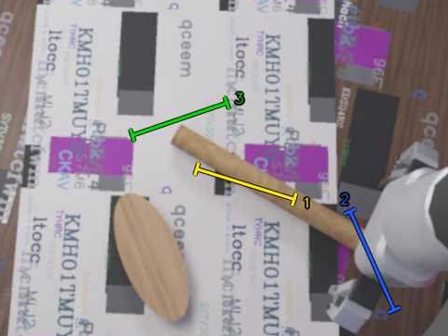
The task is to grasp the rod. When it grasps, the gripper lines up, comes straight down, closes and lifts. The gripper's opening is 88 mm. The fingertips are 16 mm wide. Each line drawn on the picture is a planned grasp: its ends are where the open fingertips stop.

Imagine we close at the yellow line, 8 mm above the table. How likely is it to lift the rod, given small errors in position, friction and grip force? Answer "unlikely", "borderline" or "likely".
unlikely
